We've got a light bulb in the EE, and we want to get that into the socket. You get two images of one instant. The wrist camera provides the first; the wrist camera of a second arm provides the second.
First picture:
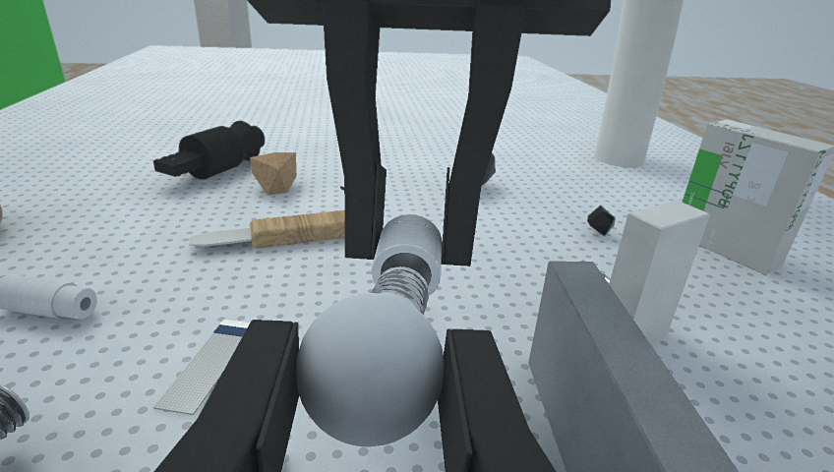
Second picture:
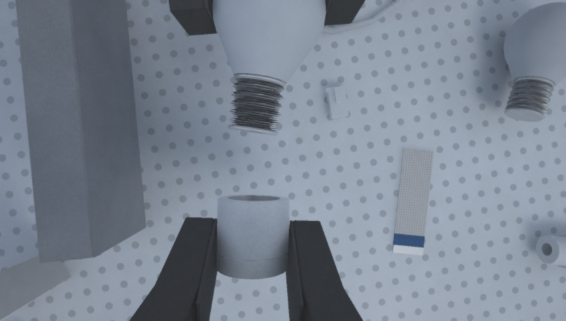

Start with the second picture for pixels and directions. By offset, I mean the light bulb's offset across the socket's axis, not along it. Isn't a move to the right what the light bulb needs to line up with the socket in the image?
Yes

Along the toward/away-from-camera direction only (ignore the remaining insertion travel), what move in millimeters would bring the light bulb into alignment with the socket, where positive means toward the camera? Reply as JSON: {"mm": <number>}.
{"mm": -8.7}

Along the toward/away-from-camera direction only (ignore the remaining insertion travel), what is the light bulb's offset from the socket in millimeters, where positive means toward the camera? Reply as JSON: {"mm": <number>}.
{"mm": 8.7}

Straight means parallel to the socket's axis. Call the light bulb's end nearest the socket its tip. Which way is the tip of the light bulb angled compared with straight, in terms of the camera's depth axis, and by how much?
Away from the camera, 5°

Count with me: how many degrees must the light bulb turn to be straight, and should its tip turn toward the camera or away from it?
5 degrees, toward the camera.

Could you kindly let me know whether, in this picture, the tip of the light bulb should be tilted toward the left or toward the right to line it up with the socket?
The tip should be tilted toward the right.

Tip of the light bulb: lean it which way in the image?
Right
